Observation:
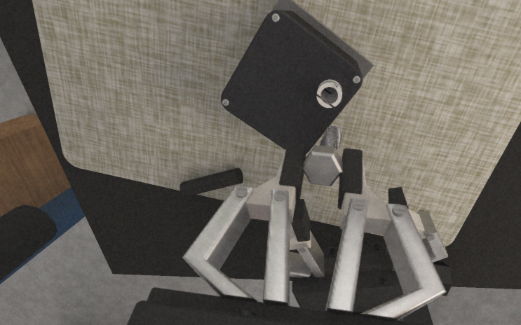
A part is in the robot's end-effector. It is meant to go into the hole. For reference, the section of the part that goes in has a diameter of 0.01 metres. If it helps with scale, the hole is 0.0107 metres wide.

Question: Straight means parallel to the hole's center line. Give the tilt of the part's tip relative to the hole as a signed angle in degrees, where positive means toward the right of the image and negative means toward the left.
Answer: +6°

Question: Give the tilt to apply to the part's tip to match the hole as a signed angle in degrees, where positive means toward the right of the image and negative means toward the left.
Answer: -6°

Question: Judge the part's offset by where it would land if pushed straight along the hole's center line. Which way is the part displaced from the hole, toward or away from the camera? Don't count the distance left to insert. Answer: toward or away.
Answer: away

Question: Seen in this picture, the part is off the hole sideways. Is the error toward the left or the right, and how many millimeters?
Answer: Toward the right, 4 mm
